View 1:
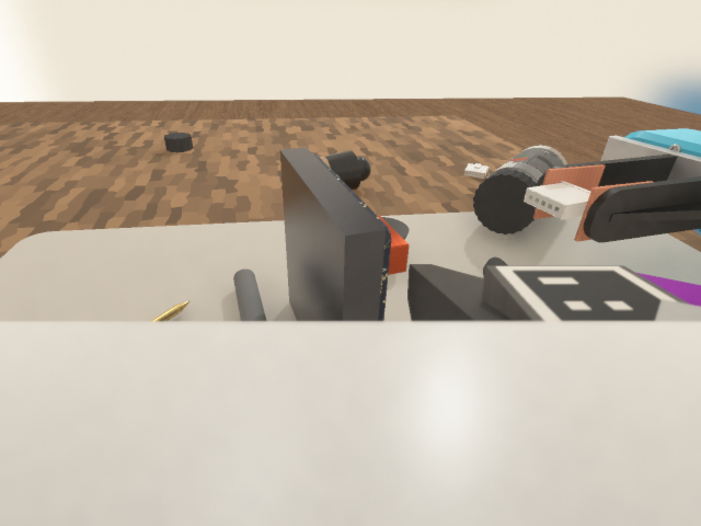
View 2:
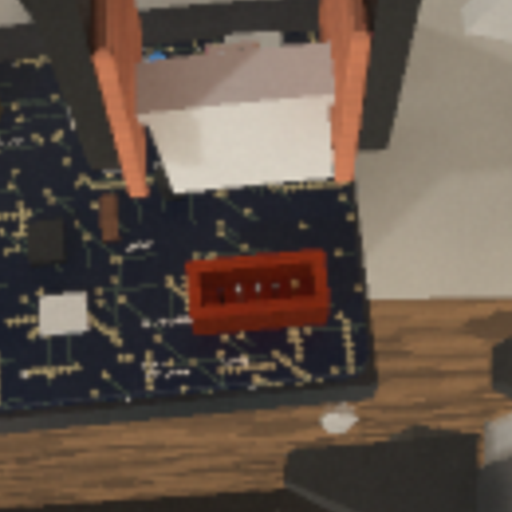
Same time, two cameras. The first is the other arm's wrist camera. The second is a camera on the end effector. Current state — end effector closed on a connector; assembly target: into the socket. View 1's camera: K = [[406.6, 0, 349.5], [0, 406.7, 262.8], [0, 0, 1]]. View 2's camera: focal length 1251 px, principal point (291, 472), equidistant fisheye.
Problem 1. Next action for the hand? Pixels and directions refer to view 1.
Tilt the connector's back end 4 deg closer to the camera, pivoting on its leading end. Move the connector 5.4 mm down in the image and 2.9 mm farther from the camera. Then guide it straight in.

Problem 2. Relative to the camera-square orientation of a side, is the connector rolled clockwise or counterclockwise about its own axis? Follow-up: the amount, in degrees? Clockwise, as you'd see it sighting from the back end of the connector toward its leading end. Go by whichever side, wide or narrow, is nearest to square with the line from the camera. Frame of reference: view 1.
Counterclockwise, 29 deg

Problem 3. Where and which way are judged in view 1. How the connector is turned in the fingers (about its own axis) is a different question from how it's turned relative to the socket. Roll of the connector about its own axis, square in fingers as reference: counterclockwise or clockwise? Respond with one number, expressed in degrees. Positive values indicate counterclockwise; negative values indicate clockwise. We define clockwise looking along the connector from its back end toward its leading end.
0
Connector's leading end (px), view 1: (543, 203)
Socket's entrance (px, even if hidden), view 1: (391, 242)
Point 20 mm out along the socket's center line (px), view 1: (445, 233)
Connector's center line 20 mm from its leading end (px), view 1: (581, 196)
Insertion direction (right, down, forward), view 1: [-0.94, 0.16, -0.31]
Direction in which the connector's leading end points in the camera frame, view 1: [-0.91, 0.18, -0.38]
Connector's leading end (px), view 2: (252, 164)
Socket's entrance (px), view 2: (257, 283)
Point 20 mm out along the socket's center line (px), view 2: (255, 239)
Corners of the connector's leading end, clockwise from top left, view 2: (172, 150), (329, 135), (334, 178), (174, 194)
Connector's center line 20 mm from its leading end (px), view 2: (233, 79)
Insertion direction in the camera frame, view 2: [-0.01, 0.18, 0.98]
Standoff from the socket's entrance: 60.0 mm
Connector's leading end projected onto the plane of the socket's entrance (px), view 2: (259, 320)
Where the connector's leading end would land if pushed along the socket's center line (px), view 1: (393, 224)

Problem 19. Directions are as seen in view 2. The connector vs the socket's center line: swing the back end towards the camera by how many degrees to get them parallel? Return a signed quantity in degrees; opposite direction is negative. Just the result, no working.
1
